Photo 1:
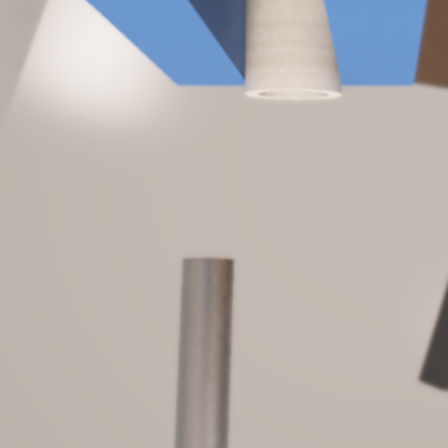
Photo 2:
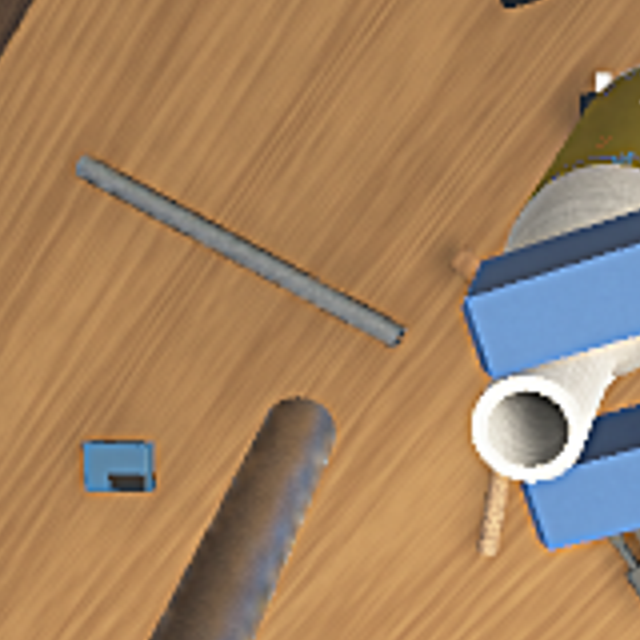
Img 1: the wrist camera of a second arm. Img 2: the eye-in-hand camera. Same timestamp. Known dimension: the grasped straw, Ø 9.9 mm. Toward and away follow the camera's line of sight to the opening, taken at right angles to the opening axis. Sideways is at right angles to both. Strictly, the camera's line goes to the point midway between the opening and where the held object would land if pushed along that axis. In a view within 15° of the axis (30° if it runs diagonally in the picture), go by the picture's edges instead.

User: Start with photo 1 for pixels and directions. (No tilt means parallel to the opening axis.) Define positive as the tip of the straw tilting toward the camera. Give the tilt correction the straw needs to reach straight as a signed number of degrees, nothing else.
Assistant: 8
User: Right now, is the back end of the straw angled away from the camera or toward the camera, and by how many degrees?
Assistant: Toward the camera, 8 degrees
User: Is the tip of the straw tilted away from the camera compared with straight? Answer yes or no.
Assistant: yes
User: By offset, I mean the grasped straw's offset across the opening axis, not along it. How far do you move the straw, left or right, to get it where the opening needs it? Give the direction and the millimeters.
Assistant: 15 mm right
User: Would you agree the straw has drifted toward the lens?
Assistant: No
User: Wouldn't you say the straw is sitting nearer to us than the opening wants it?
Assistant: No
